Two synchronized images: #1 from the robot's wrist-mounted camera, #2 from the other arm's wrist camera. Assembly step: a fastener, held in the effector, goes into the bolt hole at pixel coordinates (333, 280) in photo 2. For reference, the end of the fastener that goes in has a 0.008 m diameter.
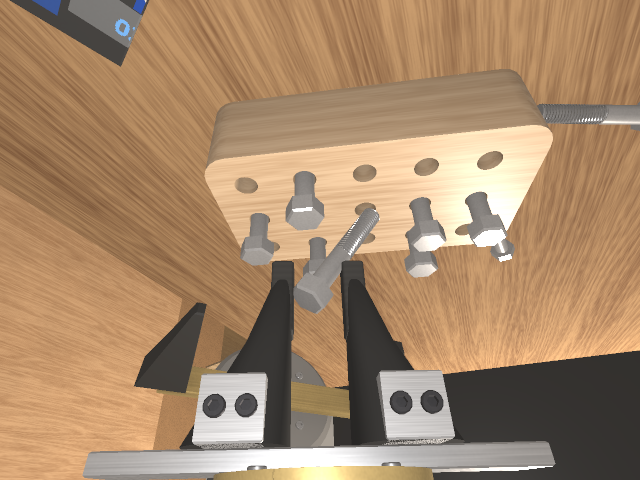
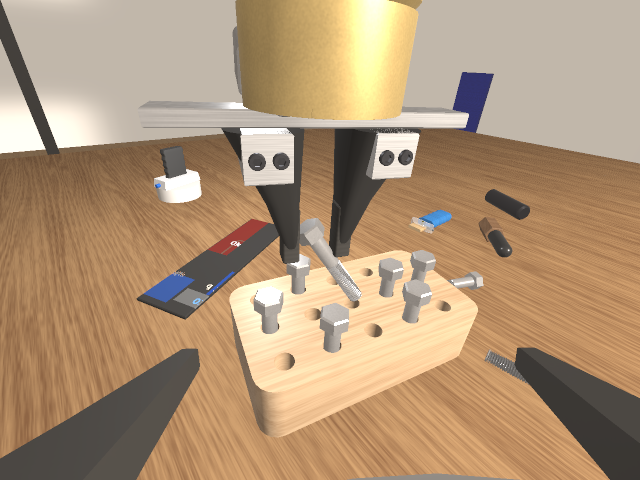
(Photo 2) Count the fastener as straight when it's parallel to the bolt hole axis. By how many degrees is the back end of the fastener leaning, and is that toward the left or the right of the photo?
33°, toward the left.
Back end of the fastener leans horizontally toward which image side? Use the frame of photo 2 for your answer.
Left
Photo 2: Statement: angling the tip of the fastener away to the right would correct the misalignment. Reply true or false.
false
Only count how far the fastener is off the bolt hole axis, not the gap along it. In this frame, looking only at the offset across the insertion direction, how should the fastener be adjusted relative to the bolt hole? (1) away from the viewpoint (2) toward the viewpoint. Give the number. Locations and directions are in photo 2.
1
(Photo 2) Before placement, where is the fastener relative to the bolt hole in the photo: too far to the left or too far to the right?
It's too far to the right.
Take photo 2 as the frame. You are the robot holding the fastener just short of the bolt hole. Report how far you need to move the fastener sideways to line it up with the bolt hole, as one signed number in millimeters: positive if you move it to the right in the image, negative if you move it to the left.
-13.8 mm
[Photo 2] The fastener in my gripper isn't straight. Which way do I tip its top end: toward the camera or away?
Away from the camera.
